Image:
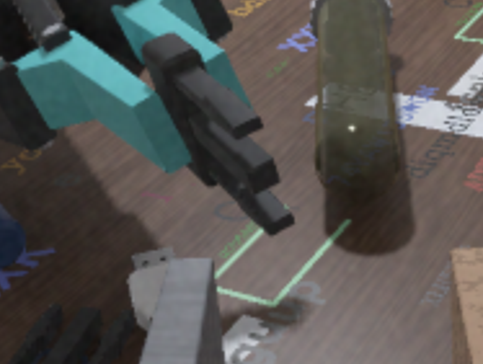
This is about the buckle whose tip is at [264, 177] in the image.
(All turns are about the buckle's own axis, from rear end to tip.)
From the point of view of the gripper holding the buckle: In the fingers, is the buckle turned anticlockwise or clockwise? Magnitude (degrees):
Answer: anticlockwise, 6°
